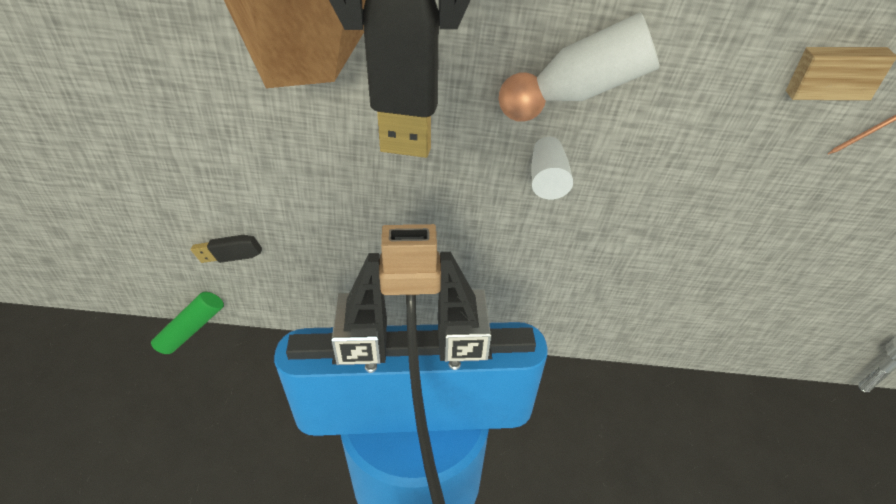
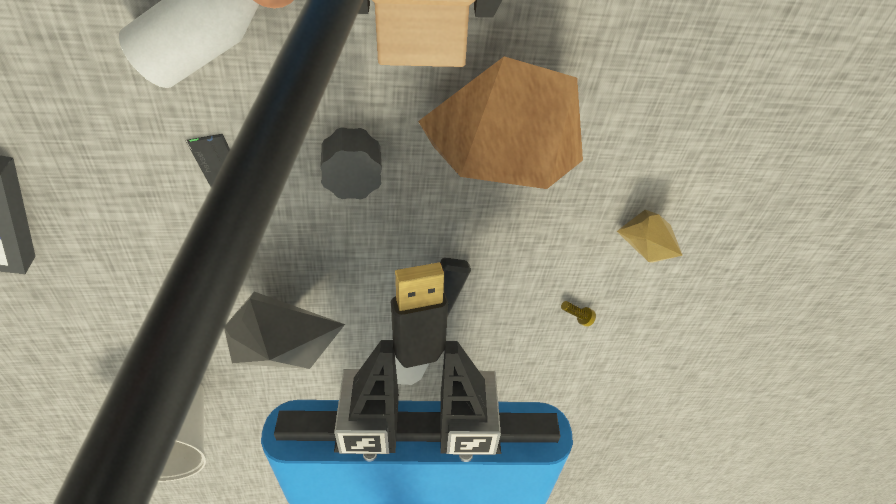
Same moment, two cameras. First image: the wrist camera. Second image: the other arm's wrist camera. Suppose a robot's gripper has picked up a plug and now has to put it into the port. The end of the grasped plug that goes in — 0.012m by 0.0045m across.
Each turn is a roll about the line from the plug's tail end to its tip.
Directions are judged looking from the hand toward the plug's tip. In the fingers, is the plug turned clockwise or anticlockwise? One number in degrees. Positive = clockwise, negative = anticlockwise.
15
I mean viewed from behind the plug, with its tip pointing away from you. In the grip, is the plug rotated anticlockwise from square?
no
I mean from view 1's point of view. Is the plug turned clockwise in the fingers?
yes
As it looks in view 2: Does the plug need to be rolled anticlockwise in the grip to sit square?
no
